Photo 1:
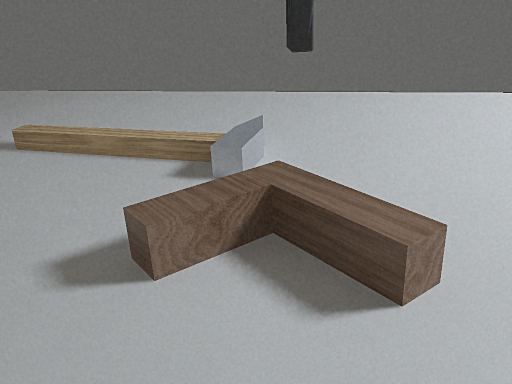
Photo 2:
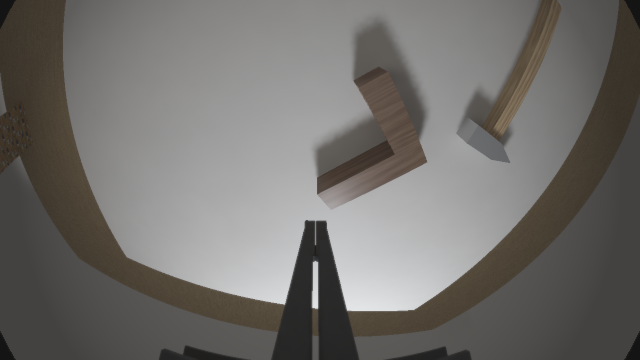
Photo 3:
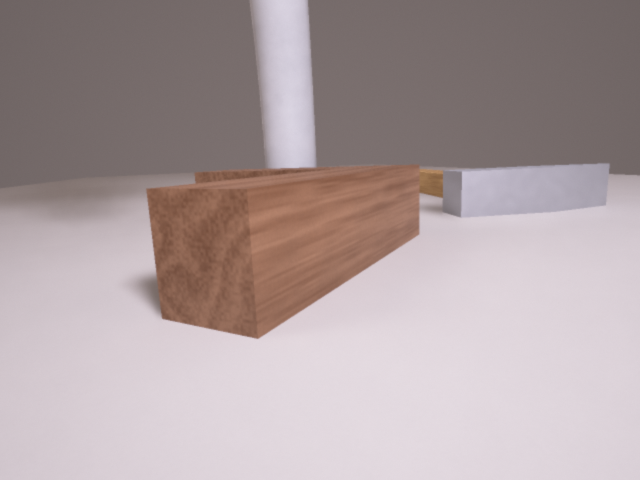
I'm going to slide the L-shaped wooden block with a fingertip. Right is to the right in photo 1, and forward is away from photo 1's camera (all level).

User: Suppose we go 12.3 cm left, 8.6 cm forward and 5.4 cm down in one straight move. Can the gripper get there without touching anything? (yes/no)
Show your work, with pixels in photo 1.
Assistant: Path of the gripper's tip: (299, 49) to (70, 139)
Height above the table: 11.4 cm to 6.0 cm
Nothing is in the way.
Answer: yes
